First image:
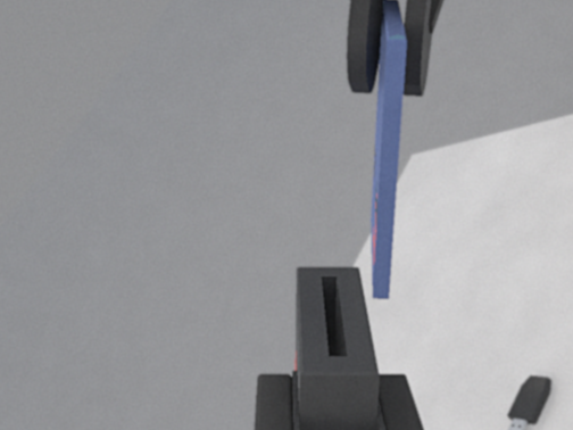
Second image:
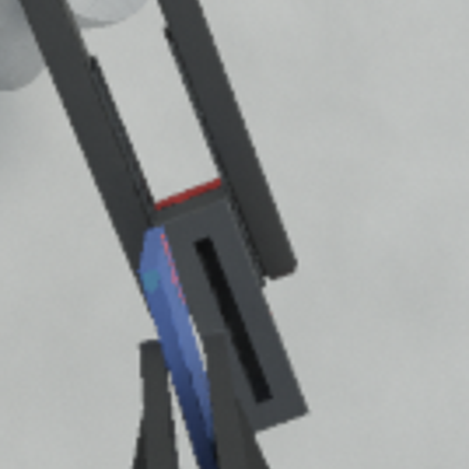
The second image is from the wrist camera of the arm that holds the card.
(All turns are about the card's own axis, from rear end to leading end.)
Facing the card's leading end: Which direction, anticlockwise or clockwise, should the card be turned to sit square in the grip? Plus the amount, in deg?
8.8 degrees anticlockwise

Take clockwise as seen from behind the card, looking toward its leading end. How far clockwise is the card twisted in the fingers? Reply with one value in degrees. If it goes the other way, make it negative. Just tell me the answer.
-8.8

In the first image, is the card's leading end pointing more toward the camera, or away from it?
Away
